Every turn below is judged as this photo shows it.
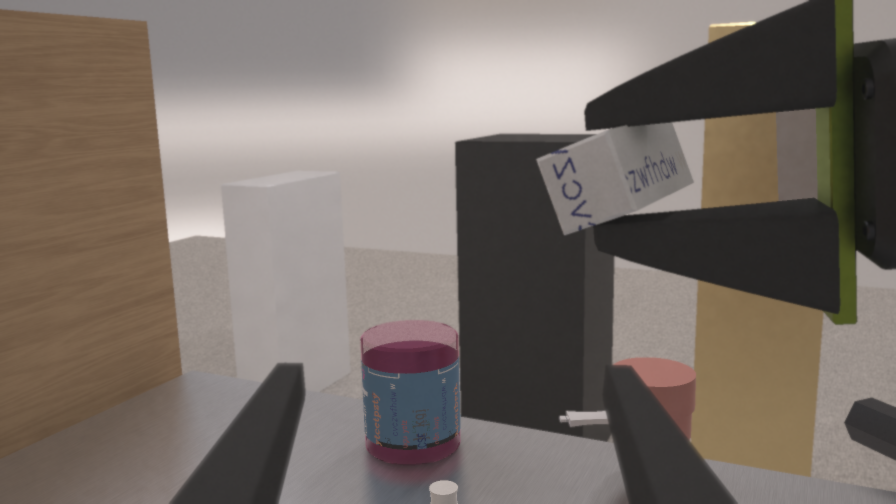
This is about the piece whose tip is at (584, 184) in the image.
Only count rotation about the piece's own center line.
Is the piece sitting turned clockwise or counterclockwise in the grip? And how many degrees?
Counterclockwise, 17°
